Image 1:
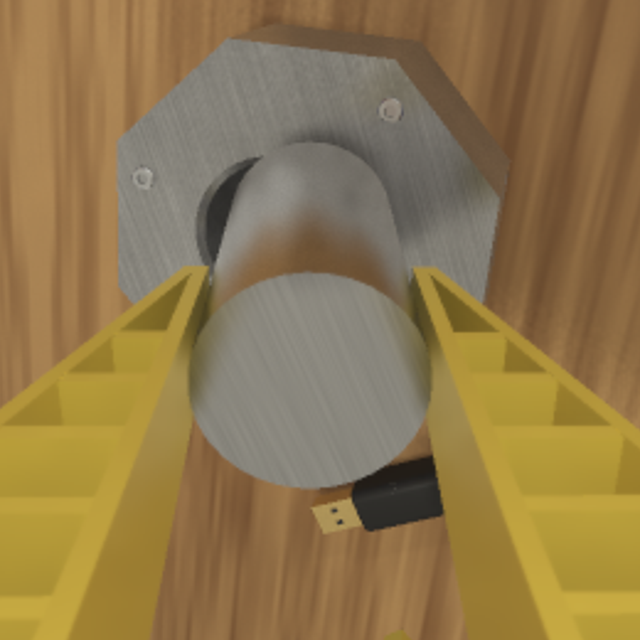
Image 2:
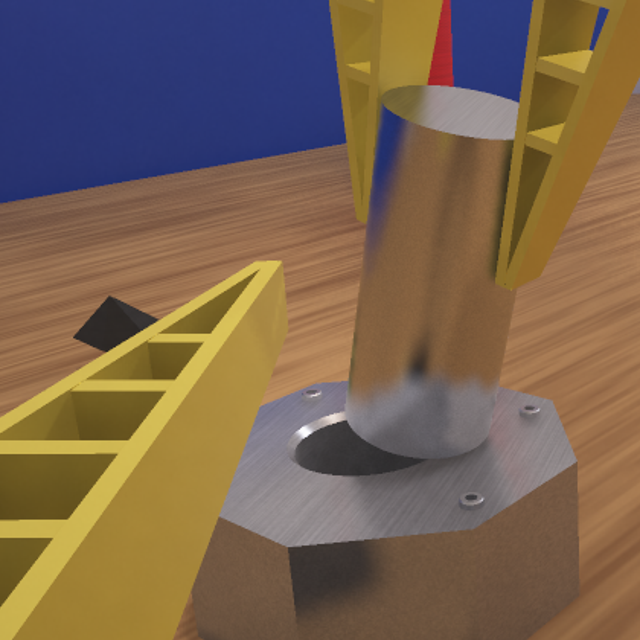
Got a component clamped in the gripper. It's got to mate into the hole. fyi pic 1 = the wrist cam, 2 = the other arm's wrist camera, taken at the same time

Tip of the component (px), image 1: [311, 221]
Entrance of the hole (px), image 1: [275, 240]
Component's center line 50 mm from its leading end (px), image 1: [310, 335]
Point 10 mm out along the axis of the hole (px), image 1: [259, 257]
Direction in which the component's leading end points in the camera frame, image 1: [-0.03, -0.41, 0.91]
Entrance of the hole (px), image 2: [369, 438]
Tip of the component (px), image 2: [418, 415]
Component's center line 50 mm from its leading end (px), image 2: [454, 187]
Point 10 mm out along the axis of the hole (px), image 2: [365, 393]
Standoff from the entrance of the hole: 4.7 mm
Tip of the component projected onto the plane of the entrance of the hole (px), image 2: [420, 436]
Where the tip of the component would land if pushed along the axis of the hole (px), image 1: [317, 214]

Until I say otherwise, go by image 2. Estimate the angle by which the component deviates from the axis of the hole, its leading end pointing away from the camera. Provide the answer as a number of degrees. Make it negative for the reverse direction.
10.7

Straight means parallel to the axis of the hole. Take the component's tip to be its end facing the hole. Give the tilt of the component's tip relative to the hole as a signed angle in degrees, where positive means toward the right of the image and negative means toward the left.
-10.5°

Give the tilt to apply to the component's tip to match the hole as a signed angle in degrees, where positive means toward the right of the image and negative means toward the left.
+10.5°
